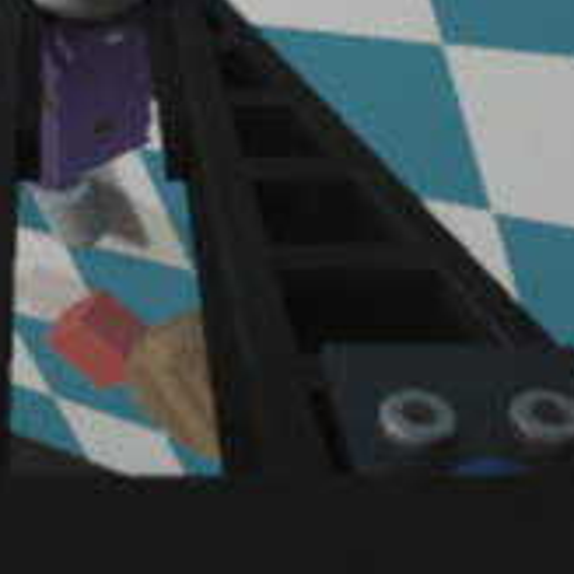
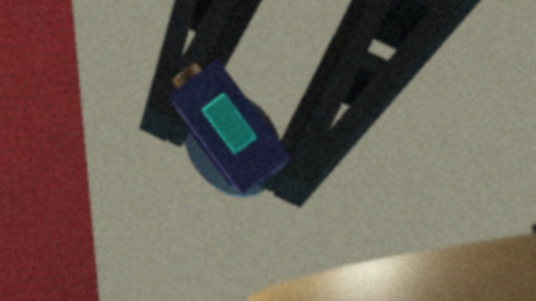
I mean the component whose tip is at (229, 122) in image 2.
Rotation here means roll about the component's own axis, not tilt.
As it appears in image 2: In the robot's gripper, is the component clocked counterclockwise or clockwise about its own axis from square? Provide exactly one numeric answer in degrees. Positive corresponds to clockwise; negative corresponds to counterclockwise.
27.1
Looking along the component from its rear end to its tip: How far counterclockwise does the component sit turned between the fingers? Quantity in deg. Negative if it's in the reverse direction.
27.1
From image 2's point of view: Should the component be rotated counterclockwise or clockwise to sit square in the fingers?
counterclockwise
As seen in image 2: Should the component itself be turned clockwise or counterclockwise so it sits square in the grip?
counterclockwise
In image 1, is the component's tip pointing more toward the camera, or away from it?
away
